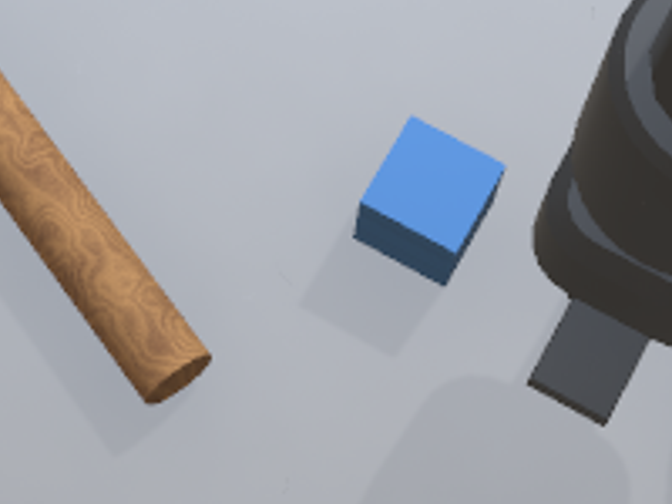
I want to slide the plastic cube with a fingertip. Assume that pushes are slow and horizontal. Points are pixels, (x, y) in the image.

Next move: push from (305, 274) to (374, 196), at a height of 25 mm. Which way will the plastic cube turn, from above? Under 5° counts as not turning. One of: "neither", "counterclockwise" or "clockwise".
clockwise
